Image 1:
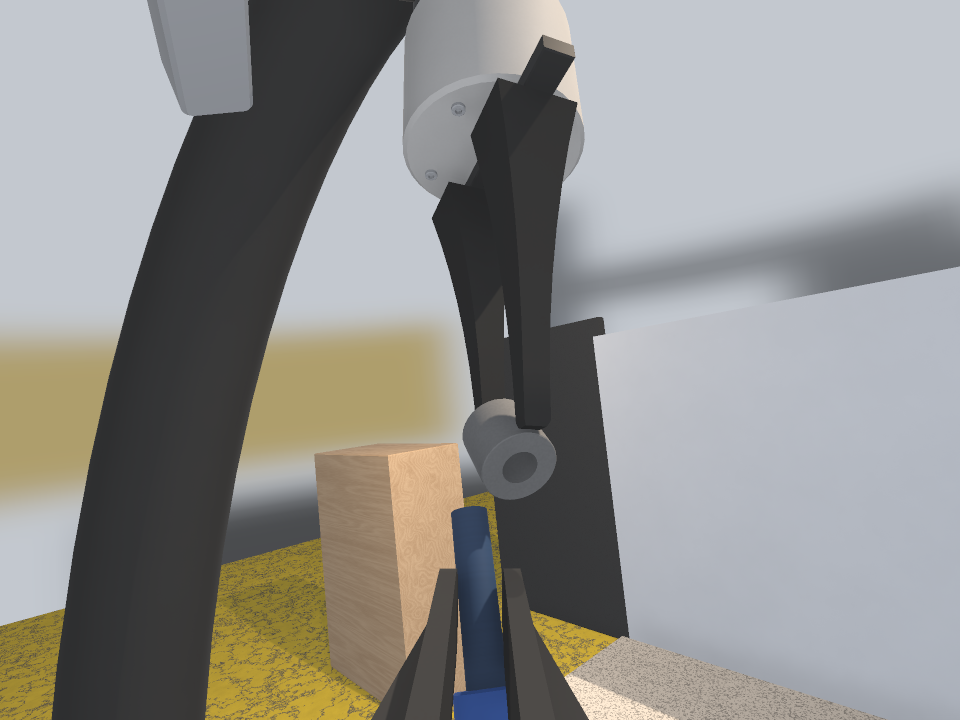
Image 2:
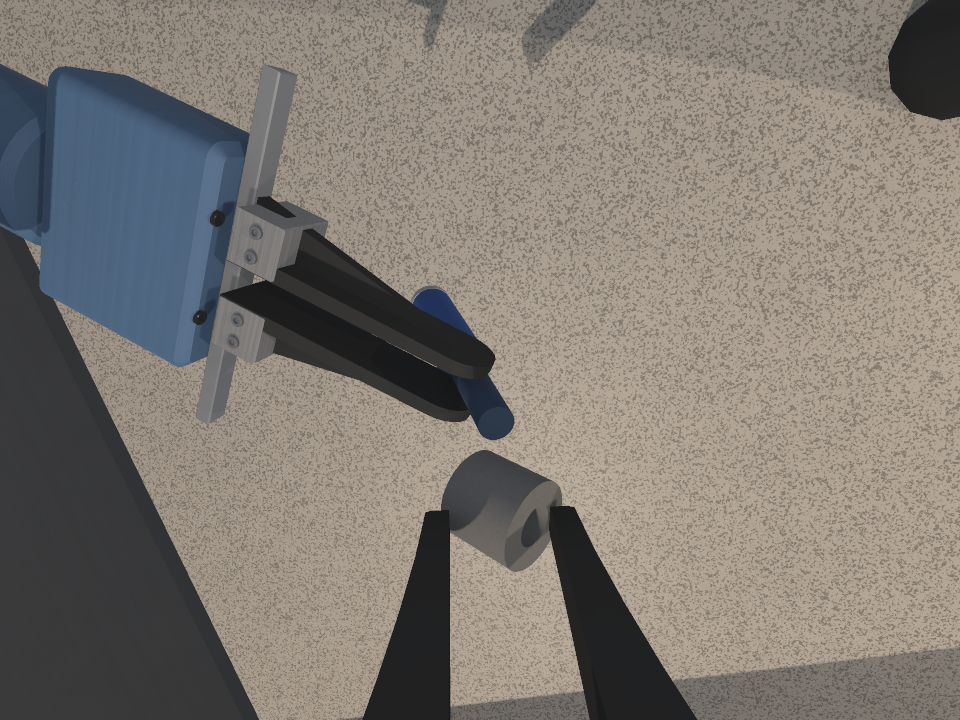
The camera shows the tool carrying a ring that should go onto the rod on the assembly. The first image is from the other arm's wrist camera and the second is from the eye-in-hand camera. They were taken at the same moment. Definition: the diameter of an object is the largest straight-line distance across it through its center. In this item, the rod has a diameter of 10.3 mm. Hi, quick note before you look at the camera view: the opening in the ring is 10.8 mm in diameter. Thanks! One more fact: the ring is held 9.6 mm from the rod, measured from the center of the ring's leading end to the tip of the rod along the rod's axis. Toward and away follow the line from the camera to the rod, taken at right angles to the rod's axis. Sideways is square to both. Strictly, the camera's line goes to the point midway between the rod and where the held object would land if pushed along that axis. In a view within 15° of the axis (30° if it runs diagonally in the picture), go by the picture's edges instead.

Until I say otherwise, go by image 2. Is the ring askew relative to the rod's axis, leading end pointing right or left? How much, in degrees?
left, 32°
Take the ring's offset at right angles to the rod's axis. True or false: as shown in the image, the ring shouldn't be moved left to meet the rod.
True
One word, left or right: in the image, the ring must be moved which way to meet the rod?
right
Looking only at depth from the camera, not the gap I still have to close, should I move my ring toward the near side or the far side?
Toward the near side.
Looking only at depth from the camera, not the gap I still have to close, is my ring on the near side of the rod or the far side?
It's on the far side.
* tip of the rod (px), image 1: [469, 511]
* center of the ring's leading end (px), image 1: [520, 467]
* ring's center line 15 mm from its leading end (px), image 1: [502, 439]
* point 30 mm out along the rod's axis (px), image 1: [459, 416]
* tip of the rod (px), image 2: [496, 423]
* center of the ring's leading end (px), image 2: [471, 491]
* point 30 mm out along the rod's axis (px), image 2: [533, 490]
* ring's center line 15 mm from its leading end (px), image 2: [516, 516]
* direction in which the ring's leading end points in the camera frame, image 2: [-0.75, -0.27, 0.60]
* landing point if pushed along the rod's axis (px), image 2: [462, 470]
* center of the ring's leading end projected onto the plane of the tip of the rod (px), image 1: [525, 500]
